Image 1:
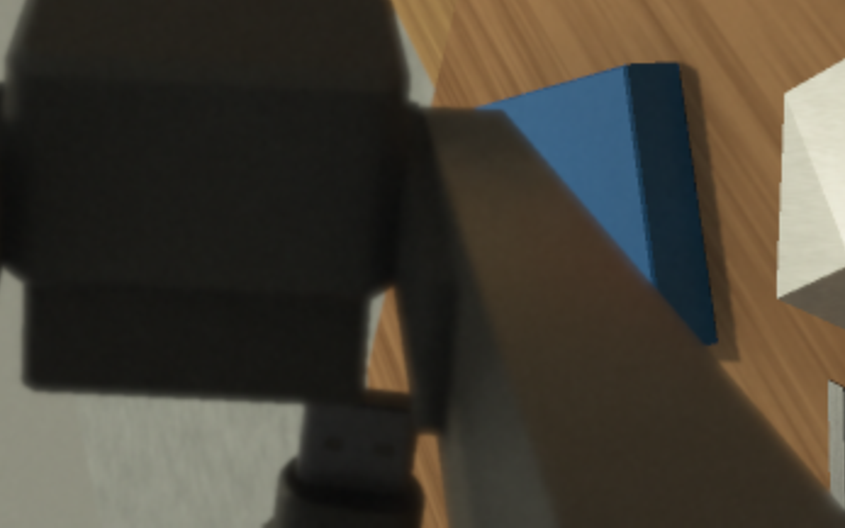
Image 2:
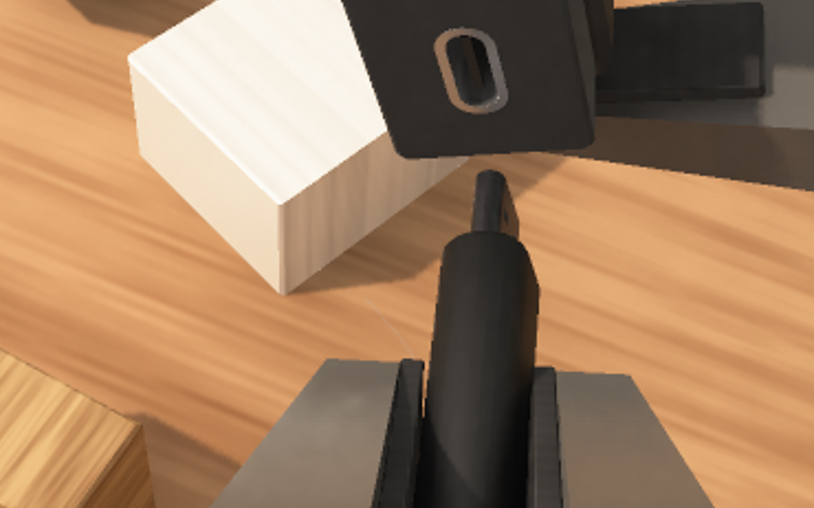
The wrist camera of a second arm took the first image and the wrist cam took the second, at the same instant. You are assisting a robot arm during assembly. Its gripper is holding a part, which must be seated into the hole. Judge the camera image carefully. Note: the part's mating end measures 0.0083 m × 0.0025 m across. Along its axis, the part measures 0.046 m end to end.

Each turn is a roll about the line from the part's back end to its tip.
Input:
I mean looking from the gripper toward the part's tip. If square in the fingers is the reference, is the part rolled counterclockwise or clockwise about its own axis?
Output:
Counterclockwise
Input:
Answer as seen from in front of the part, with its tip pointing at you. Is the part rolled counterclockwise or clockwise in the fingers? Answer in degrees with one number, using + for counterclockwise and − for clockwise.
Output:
-14
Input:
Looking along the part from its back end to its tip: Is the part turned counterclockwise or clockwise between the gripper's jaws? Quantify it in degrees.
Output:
14° counterclockwise
